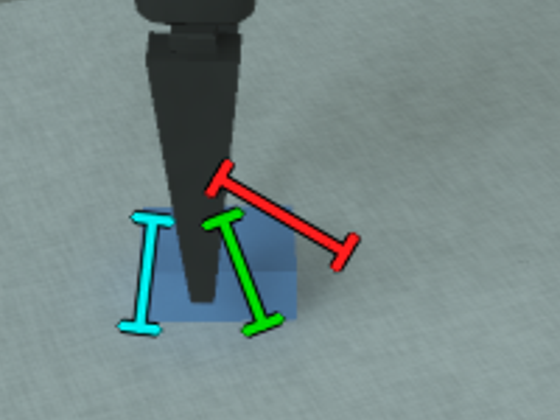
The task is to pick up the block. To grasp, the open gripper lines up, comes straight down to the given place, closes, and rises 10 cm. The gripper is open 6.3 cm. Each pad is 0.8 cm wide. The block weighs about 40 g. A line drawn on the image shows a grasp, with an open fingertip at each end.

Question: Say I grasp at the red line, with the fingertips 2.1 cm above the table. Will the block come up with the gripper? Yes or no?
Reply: No
